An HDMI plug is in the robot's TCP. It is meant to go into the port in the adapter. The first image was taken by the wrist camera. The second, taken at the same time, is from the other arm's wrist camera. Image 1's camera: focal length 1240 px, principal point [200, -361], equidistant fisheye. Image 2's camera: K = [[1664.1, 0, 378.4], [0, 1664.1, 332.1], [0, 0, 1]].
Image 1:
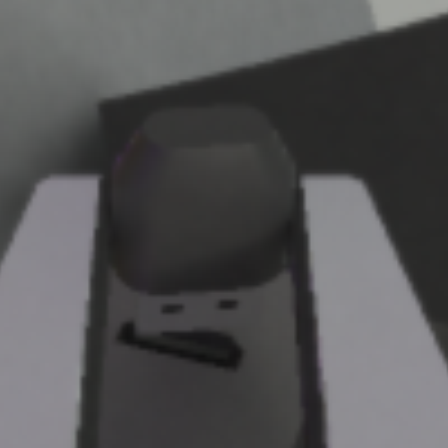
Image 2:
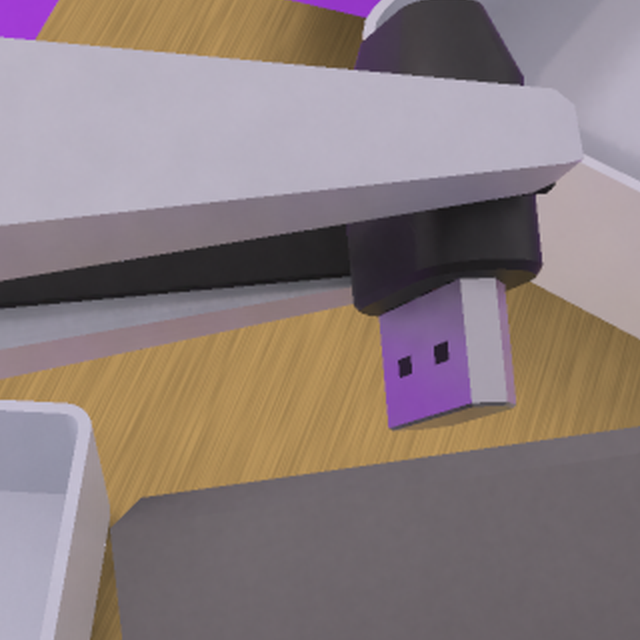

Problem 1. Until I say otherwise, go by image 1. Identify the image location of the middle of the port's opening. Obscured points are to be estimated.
[181, 340]

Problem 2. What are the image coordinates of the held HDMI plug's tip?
[196, 317]

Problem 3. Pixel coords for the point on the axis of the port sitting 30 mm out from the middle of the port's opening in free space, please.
[179, 160]

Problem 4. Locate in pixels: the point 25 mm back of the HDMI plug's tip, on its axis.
[205, 157]

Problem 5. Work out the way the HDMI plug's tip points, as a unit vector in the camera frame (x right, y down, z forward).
[-0.04, 0.96, 0.29]

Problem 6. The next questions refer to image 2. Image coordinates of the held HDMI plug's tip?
[456, 418]

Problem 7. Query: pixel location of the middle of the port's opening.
[453, 478]

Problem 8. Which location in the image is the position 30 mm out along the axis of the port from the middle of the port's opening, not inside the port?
[394, 82]

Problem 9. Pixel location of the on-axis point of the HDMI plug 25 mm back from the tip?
[425, 81]

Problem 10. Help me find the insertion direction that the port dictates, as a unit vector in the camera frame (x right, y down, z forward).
[0.14, 0.97, -0.17]

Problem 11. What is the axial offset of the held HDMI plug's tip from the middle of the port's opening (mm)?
4 mm

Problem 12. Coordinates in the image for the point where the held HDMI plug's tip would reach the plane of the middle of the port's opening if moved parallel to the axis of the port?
[465, 475]

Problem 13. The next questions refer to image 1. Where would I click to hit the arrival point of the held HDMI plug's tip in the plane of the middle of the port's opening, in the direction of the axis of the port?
[196, 338]

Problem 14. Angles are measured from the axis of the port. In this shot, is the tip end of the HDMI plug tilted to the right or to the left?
It's tilted to the left.

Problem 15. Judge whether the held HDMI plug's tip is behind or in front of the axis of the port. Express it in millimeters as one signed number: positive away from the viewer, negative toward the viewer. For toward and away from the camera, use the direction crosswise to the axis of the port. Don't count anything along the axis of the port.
0

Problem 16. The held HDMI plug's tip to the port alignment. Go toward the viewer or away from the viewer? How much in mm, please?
0 mm

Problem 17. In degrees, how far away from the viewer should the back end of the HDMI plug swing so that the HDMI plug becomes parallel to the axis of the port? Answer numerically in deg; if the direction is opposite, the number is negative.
-3

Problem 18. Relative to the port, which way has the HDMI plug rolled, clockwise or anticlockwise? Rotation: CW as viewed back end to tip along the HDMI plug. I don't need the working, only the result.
anticlockwise

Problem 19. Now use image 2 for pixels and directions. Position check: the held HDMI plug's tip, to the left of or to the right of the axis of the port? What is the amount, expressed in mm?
right, 1 mm

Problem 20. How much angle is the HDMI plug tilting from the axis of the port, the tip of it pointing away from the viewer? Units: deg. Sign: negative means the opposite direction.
1

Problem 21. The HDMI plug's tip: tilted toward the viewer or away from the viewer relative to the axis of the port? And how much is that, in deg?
away, 1°
